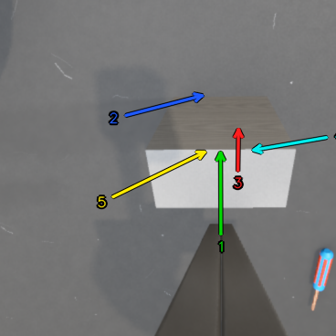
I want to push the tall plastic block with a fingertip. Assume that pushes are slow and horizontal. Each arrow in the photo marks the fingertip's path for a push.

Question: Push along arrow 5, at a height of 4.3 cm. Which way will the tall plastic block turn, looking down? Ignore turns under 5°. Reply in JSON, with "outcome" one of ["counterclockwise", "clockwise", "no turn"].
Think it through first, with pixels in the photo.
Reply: The push goes from [113, 196] to [204, 152].
In the photo, it goes mostly right.
The center of mass is at [220, 143]. Projected to the push's height, it's at [220, 149].
The push's line passes through the center of mass.
Pushing right, through the center of mass, slides it with almost no turn.
Answer: {"outcome": "no turn"}
